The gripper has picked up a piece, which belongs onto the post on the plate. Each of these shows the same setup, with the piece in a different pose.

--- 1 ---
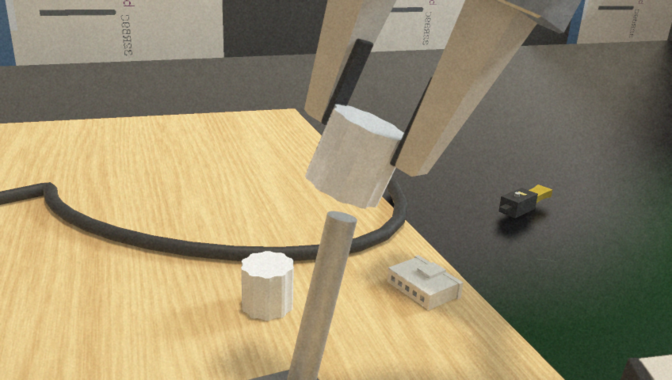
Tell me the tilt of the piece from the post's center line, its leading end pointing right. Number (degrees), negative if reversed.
-10

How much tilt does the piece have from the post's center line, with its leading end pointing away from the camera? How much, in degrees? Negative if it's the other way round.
5
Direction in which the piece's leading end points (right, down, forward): [-0.39, 0.86, 0.32]

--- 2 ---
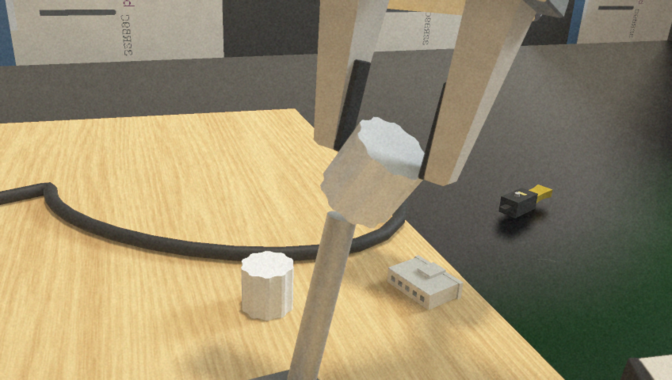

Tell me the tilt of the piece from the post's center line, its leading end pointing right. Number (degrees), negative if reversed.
-19

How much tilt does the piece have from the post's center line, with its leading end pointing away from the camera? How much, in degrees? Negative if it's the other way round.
25
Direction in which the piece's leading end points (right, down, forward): [-0.48, 0.63, 0.60]

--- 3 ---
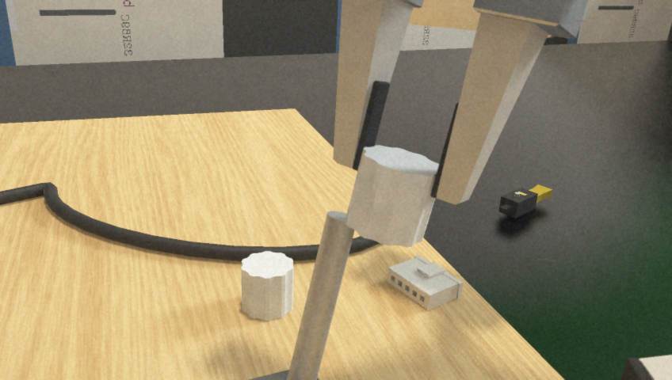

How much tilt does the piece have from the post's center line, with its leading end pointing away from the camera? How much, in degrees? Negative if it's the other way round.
6
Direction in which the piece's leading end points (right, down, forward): [-0.22, 0.91, 0.34]

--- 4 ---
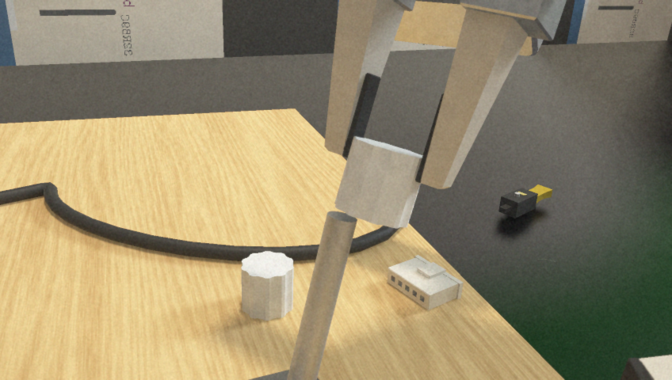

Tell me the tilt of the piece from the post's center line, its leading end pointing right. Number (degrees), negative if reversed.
-2

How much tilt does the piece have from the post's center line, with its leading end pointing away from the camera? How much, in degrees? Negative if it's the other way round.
-5
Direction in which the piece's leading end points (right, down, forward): [-0.27, 0.95, 0.16]

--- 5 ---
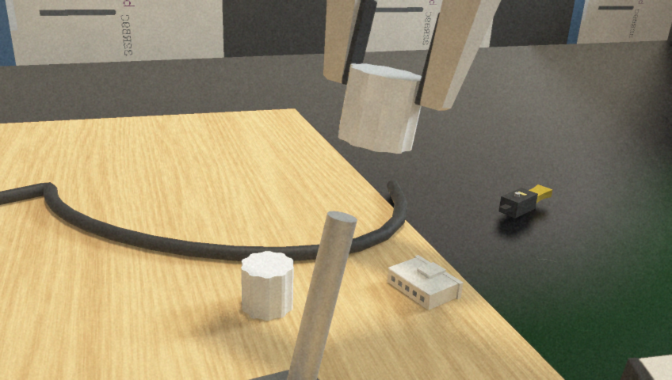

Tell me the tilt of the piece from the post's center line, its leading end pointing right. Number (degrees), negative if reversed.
3

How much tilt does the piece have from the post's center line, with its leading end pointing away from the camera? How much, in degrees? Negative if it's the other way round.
6
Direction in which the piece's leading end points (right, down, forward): [-0.17, 0.93, 0.33]

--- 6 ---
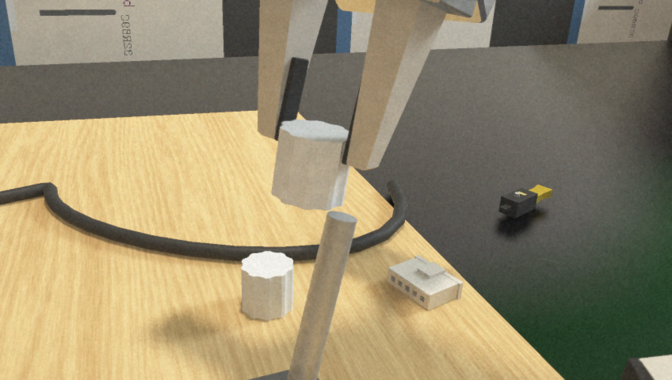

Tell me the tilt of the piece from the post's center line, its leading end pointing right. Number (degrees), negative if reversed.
4

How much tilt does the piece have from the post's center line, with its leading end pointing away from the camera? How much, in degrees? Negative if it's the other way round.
7
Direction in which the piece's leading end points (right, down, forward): [-0.16, 0.92, 0.35]
